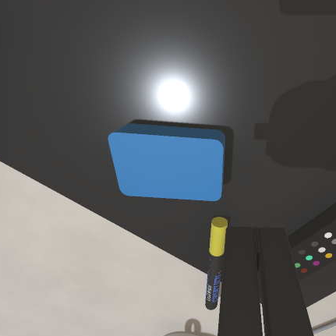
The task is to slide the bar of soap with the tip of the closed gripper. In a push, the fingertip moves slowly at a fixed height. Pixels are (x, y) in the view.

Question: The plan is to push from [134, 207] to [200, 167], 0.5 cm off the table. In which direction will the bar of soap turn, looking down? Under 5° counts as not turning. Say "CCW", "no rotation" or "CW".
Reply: CCW
